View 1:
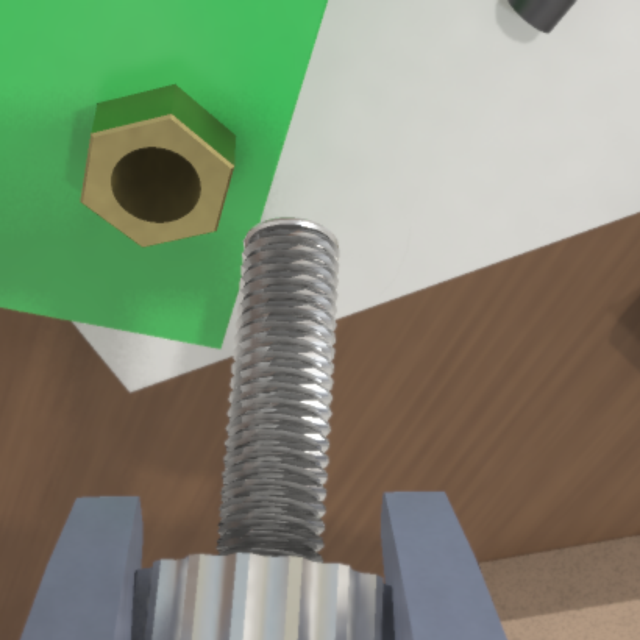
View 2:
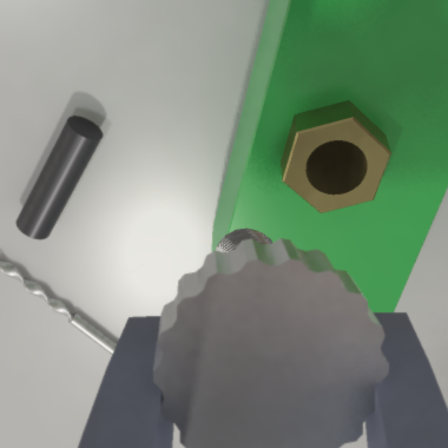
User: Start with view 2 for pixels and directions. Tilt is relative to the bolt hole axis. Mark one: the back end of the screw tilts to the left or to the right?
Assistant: right
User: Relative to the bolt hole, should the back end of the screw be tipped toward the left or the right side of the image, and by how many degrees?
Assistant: Toward the left side, 6 degrees
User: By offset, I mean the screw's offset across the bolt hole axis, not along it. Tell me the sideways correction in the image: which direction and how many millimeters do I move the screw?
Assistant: Right, 19.3 mm
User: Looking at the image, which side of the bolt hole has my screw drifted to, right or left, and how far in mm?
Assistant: Left, 19.3 mm
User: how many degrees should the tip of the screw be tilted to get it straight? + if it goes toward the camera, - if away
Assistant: +20°
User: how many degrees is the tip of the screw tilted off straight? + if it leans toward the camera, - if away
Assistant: -20°
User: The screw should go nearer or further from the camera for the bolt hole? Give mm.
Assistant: Nearer, 4.9 mm.
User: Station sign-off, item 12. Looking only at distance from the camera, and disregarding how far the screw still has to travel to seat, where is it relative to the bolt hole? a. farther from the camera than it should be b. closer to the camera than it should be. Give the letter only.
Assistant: a
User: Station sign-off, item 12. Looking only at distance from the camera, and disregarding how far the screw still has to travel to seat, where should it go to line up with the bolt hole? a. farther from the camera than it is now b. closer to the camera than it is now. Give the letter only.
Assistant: b
